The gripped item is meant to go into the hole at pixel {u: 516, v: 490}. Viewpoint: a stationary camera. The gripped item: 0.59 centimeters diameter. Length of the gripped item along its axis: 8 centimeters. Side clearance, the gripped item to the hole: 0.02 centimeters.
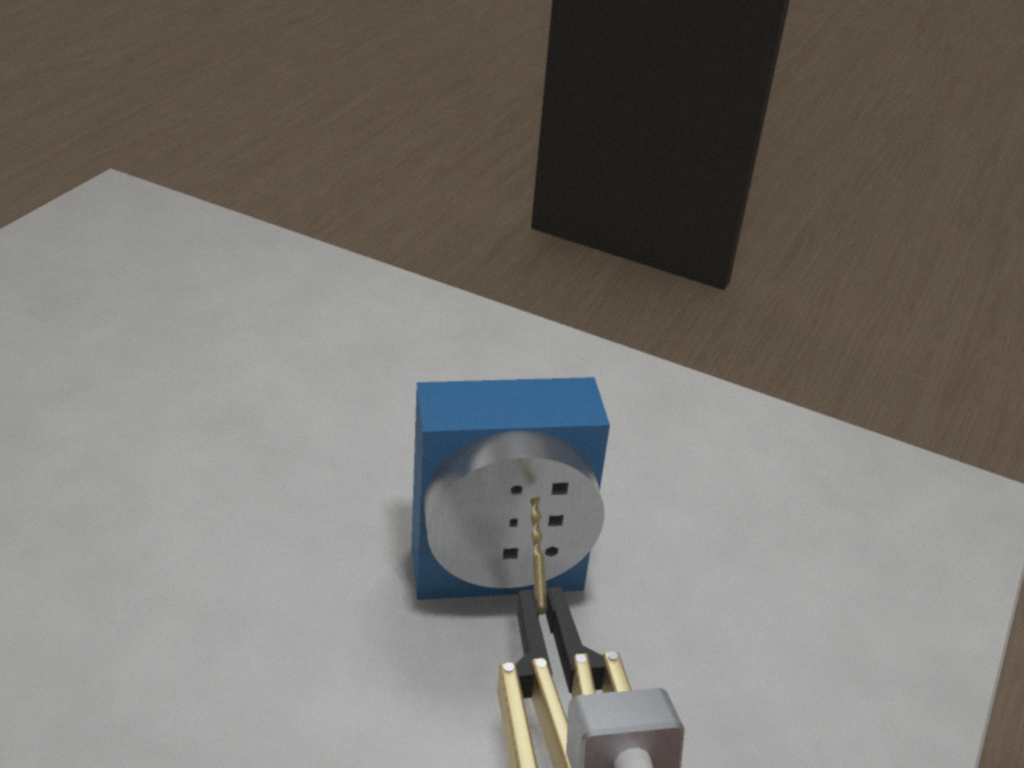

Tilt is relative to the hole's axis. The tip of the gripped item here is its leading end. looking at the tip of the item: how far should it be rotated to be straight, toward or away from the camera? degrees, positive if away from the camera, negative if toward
-2°

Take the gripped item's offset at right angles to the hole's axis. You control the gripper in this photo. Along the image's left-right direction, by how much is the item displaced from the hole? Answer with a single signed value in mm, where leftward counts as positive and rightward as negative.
-8.7 mm

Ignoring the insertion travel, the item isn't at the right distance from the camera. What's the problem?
It's too far from the camera.

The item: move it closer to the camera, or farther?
Closer

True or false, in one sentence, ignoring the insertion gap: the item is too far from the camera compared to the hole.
True, it is too far from the camera.

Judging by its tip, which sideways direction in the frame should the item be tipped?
Left

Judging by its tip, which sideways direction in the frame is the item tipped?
Right

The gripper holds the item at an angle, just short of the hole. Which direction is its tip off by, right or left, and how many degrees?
Right, 7 degrees
